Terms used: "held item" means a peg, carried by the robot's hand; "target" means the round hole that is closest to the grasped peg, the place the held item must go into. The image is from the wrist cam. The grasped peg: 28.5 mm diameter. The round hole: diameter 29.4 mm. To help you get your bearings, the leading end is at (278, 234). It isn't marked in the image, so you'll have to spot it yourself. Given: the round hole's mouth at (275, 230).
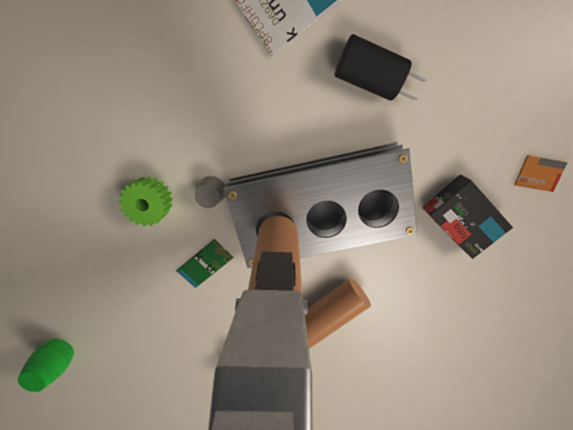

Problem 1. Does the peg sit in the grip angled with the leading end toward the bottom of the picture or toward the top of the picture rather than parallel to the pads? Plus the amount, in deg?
up, 2°
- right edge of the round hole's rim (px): (295, 231)
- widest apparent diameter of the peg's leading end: 40 px
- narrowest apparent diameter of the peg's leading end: 35 px
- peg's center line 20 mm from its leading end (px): (277, 247)
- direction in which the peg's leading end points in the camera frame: [-0.01, -0.38, 0.92]
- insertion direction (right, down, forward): [-0.01, -0.36, 0.93]
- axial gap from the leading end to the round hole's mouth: 5.3 mm
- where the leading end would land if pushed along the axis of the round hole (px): (278, 231)
